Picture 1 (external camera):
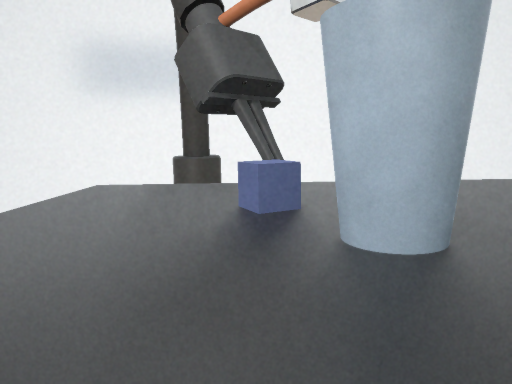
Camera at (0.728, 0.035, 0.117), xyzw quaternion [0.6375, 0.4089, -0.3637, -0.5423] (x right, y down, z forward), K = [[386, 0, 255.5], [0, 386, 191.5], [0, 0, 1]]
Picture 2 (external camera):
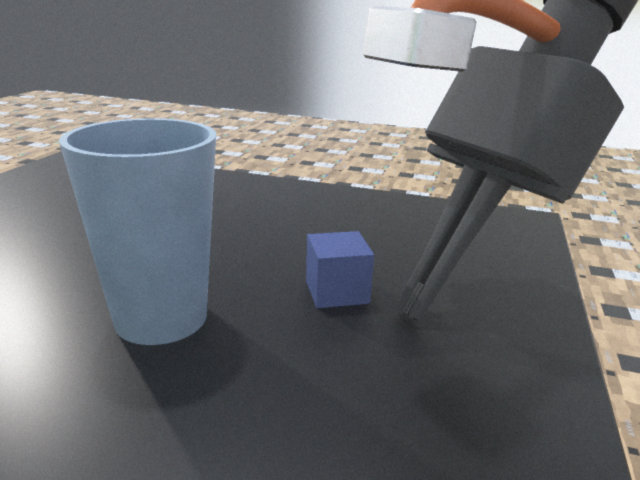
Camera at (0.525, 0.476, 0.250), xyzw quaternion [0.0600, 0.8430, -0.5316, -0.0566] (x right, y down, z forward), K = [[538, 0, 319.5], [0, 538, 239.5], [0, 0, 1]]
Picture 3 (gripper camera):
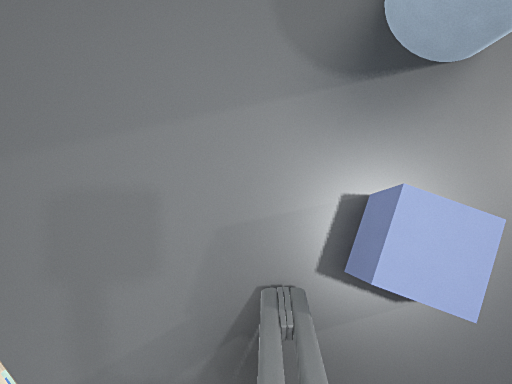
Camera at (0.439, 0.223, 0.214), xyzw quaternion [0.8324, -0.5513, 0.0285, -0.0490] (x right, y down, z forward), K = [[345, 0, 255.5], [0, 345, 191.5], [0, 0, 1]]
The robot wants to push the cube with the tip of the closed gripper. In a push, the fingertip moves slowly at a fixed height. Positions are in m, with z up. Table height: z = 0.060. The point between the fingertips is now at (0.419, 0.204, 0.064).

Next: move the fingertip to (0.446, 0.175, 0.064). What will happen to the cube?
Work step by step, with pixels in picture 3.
The push goes from (282, 293) to (367, 260).
In picture 3, it goes mostly right.
The center of mass is at (415, 248). Projected to the push's height, it's at (400, 247).
The push's line passes through the center of mass.
Pushing right, through the center of mass, slides it with almost no turn.
Answer: It slides along with almost no turn.
